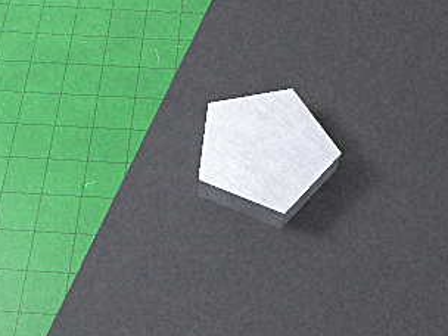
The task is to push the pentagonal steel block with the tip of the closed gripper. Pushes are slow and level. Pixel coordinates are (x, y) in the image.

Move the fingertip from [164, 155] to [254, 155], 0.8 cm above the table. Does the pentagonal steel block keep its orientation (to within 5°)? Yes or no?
Yes
